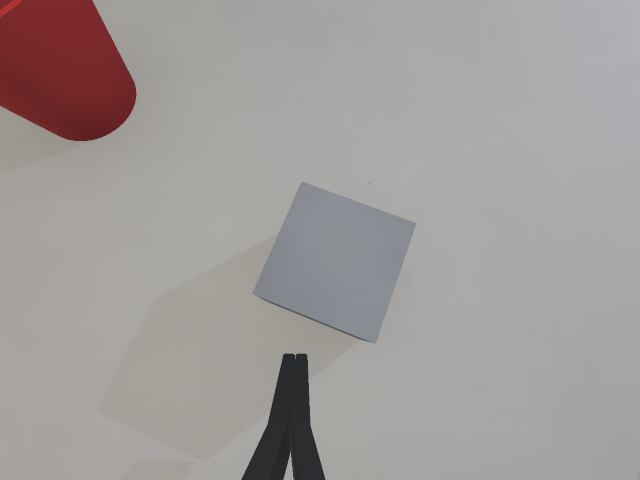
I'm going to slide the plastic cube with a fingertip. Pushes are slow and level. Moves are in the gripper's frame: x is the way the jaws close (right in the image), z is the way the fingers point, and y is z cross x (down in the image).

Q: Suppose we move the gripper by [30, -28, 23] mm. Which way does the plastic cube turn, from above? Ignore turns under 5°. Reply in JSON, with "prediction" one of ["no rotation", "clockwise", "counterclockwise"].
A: {"prediction": "counterclockwise"}

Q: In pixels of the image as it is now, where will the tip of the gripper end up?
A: [368, 278]

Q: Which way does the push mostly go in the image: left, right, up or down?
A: up

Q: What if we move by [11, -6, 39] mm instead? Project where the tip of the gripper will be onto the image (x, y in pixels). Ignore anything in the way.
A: [322, 299]

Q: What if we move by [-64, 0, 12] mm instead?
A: [148, 347]

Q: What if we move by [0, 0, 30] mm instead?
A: [300, 321]
